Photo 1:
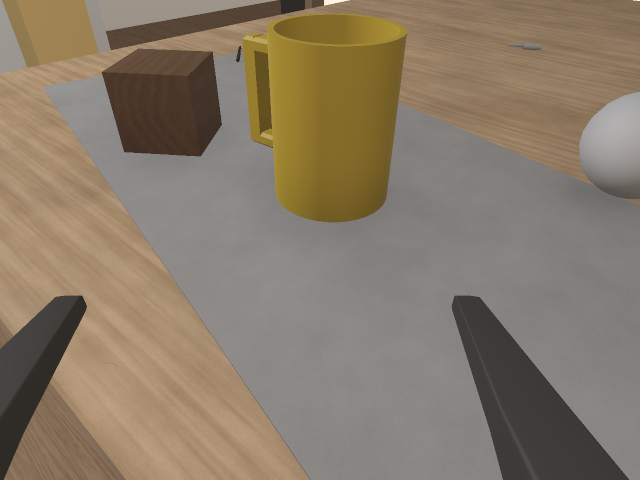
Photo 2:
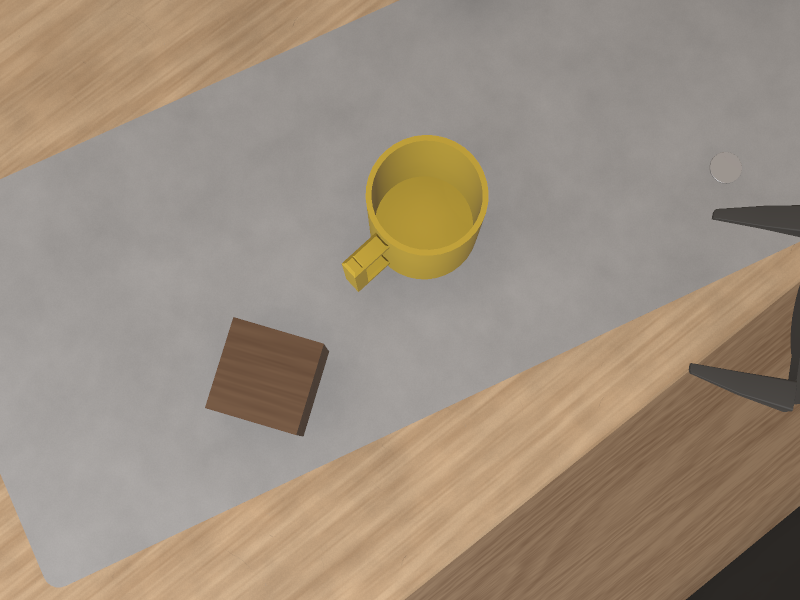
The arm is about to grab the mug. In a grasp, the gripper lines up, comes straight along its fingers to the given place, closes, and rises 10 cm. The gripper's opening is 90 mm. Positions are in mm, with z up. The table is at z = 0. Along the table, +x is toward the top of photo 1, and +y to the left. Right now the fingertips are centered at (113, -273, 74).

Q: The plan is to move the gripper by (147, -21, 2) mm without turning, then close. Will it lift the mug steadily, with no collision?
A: No

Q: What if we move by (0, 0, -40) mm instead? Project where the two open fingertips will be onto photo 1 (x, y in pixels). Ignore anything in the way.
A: (126, 395) and (426, 394)

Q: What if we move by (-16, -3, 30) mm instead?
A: (9, 248) and (524, 250)
